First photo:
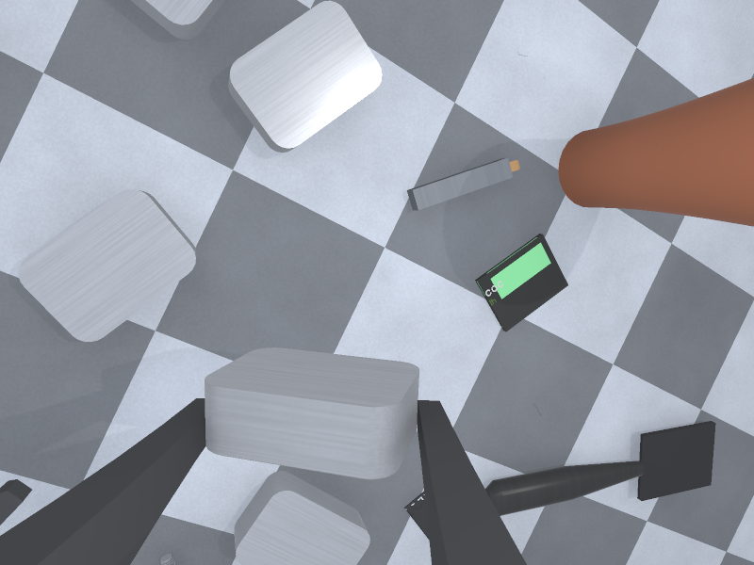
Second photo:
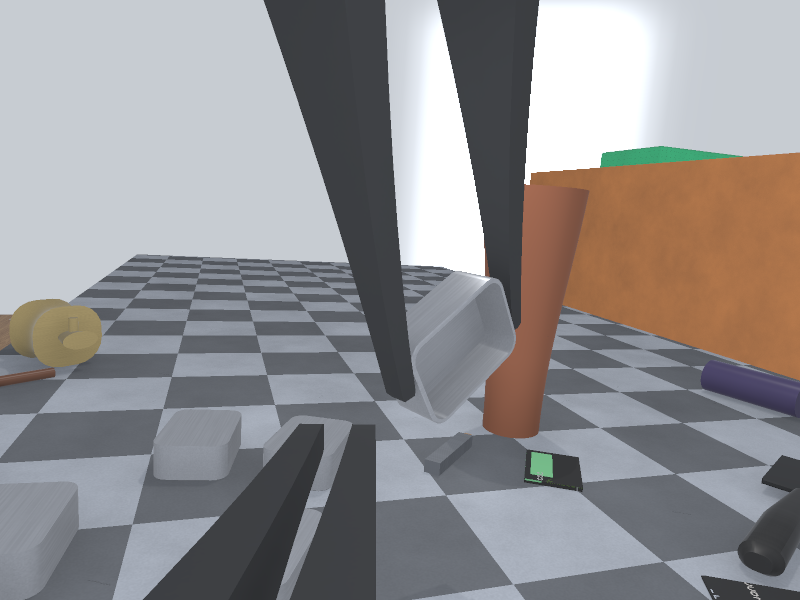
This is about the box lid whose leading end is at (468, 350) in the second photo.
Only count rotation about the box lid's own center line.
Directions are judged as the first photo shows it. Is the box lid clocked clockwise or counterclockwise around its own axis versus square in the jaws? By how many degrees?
14° clockwise
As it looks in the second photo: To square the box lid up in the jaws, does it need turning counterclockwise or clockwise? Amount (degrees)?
14° clockwise
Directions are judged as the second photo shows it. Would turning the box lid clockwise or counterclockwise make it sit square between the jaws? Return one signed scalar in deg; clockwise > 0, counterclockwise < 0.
+14
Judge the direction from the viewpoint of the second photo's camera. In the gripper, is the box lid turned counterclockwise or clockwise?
Counterclockwise
